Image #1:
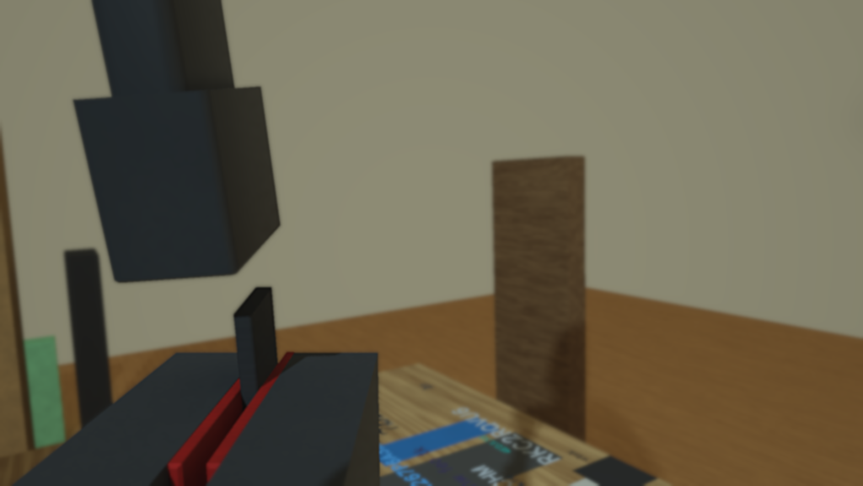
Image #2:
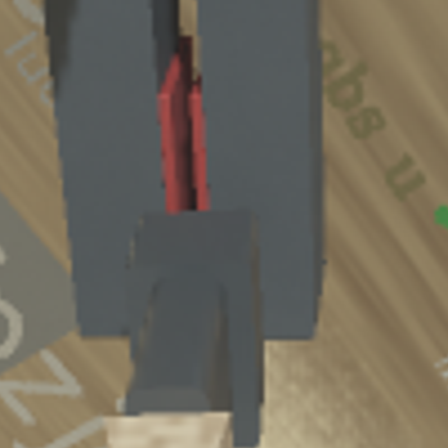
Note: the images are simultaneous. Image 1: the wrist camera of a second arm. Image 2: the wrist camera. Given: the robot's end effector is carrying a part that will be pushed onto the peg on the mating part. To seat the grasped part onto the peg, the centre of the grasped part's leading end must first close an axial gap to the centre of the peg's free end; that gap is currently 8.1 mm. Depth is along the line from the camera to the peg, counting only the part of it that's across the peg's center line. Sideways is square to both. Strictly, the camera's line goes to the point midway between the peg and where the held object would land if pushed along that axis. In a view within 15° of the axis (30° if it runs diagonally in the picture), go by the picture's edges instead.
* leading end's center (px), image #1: [208, 251]
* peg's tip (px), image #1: [253, 299]
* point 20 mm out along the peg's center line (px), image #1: [240, 155]
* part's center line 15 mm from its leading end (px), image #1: [187, 133]
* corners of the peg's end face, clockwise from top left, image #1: [255, 286], [273, 286], [251, 315], [231, 315]
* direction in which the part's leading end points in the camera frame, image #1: [0.07, 0.96, 0.28]
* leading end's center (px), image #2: [203, 300]
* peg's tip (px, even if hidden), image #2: [180, 303]
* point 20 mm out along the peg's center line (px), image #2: [157, 361]
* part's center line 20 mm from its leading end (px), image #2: [193, 360]
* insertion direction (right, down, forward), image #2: [0.11, -0.49, 0.86]
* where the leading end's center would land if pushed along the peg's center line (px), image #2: [211, 278]
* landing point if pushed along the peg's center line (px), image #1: [215, 309]
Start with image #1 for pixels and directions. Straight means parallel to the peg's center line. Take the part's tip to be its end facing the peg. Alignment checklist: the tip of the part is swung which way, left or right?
right
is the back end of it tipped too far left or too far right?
left
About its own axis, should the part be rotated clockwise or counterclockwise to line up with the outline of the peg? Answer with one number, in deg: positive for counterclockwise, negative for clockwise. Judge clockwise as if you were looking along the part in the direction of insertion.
-1
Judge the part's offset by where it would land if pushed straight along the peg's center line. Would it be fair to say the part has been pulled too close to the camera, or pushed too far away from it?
pulled
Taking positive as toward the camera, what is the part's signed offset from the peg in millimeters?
+1.7 mm
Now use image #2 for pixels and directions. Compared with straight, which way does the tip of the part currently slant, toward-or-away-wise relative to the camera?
Away from the camera
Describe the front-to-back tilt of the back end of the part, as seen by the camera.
Leaning toward the camera
